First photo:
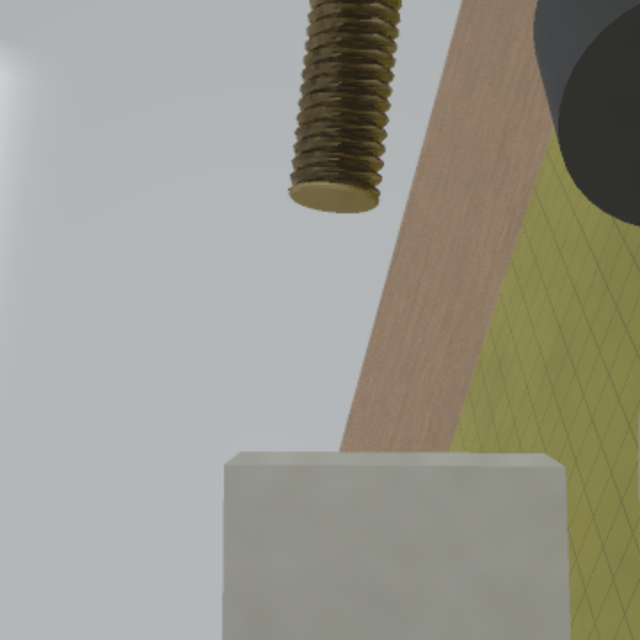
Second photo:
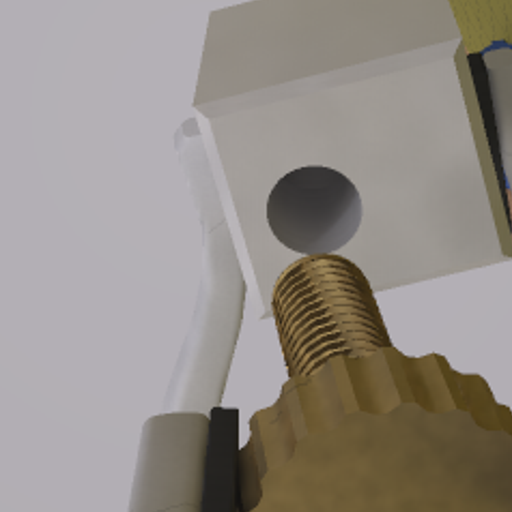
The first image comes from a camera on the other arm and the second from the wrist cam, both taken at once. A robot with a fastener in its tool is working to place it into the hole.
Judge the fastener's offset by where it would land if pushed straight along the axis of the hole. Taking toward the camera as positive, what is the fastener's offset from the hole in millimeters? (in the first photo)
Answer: -2 mm

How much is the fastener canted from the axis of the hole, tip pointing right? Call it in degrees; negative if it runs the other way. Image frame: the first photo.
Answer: -7

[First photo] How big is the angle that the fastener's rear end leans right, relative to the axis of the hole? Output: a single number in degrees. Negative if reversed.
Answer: 7

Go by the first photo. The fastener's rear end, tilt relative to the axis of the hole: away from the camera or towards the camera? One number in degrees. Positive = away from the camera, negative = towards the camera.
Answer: -5

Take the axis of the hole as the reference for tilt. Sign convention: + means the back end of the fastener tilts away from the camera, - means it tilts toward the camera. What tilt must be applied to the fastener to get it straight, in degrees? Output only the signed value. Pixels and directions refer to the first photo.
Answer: +5
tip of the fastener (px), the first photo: [333, 201]
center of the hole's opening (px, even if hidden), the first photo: [328, 472]
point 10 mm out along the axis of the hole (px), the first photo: [328, 375]
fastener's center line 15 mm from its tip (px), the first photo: [349, 63]
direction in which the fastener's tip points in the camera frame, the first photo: [-0.11, 0.99, -0.07]
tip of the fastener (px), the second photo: [320, 296]
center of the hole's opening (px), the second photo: [314, 210]
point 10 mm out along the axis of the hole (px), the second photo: [315, 243]
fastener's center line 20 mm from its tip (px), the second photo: [353, 402]
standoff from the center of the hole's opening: 30 mm
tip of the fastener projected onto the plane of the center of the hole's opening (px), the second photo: [315, 191]
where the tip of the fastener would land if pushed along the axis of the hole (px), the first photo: [334, 475]
